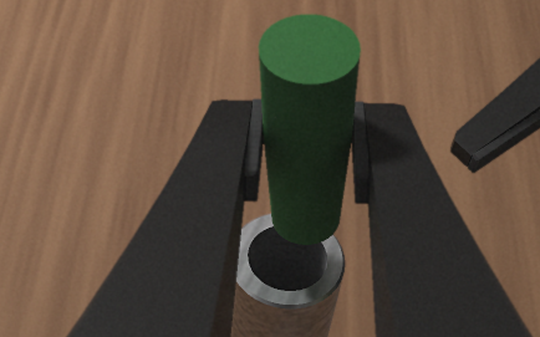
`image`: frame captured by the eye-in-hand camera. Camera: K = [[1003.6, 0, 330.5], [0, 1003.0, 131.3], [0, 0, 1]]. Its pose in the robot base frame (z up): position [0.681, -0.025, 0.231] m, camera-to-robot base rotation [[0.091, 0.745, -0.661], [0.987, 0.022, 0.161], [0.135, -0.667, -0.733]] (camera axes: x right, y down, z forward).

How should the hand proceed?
Tilt the gripped stopper's rear end 6° right, pivoting on its leading end. Move the gripped stopper 0.15 cm left and 0.28 cm towards the camera. Then push it straight in.
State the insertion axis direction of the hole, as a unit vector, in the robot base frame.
[0.00, 0.00, -1.00]
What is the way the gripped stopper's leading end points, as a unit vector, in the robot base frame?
[0.01, 0.10, -0.99]
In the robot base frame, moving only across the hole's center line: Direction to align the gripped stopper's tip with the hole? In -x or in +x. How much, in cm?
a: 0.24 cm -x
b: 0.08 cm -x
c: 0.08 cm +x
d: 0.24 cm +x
d
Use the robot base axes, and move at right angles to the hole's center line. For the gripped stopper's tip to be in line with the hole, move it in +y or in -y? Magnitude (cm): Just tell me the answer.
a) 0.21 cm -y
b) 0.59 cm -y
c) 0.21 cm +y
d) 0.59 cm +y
a
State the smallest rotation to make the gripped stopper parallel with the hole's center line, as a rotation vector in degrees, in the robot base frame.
[-6, 0, 0]
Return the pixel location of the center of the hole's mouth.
[287, 257]
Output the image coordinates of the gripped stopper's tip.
[305, 216]
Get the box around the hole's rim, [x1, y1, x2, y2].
[247, 225, 327, 291]
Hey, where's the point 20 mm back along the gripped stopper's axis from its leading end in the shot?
[308, 120]
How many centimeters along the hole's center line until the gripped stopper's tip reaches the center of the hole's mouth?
0.64 cm
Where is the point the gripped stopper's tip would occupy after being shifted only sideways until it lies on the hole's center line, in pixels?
[292, 230]
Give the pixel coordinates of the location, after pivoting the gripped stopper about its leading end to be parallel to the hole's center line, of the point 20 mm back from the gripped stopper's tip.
[324, 121]
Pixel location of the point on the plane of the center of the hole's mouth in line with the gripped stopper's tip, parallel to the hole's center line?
[300, 243]
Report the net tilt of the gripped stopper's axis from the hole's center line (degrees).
6
